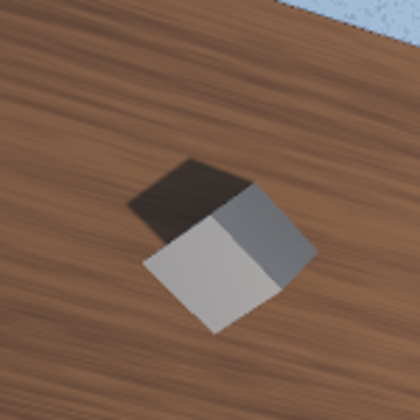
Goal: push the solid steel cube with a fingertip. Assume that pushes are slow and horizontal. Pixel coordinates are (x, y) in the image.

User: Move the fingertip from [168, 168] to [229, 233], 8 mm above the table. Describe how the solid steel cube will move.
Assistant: It slides along with almost no turn.
